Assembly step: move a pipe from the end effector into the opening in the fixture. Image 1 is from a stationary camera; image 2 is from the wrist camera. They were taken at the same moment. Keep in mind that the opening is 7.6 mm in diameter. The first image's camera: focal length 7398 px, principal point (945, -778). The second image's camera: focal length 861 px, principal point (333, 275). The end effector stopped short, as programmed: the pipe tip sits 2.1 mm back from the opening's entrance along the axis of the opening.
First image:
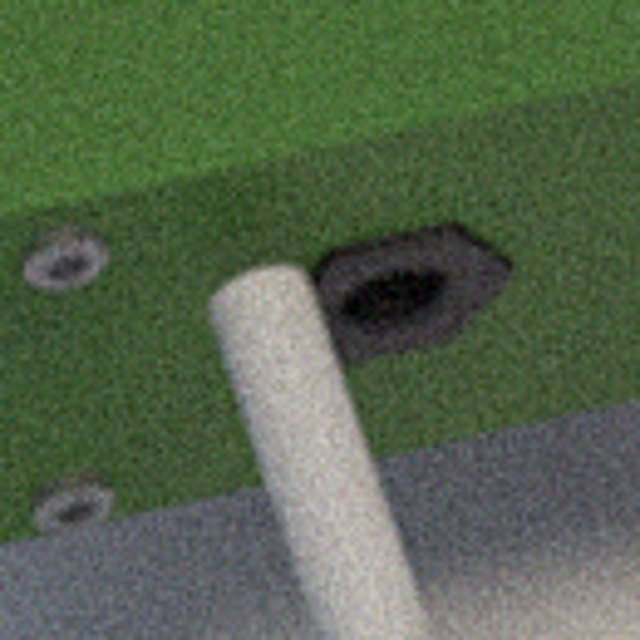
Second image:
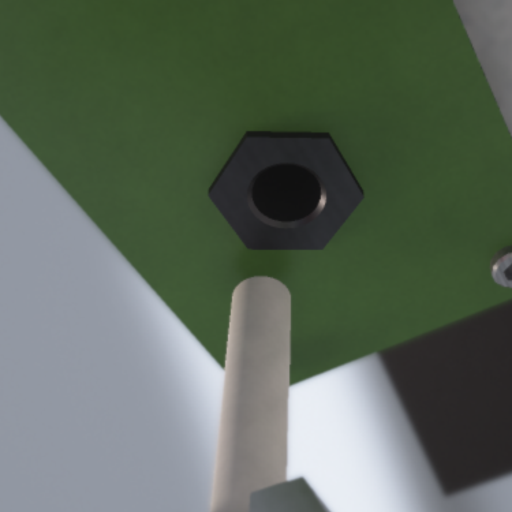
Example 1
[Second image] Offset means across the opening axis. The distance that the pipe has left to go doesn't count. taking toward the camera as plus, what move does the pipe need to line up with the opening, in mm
+13.0 mm
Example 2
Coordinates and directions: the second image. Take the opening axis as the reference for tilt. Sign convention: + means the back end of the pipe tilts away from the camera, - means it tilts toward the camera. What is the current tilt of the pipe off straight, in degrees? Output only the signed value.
-2
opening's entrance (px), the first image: (395, 302)
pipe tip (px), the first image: (258, 296)
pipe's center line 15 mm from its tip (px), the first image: (325, 490)
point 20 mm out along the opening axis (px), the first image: (470, 562)
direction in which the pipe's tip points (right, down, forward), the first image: [-0.34, -0.76, 0.56]
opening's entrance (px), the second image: (286, 196)
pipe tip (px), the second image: (261, 299)
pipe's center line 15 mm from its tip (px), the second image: (255, 392)
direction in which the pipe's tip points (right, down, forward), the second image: [-0.03, -0.61, 0.79]
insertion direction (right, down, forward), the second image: [-0.06, -0.64, 0.76]
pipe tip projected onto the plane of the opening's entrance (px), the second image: (261, 287)
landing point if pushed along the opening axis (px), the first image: (251, 269)
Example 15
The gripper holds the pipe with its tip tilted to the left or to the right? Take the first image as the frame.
The tip is tilted to the left.
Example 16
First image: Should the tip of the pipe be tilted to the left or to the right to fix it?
The tip should be tilted to the right.
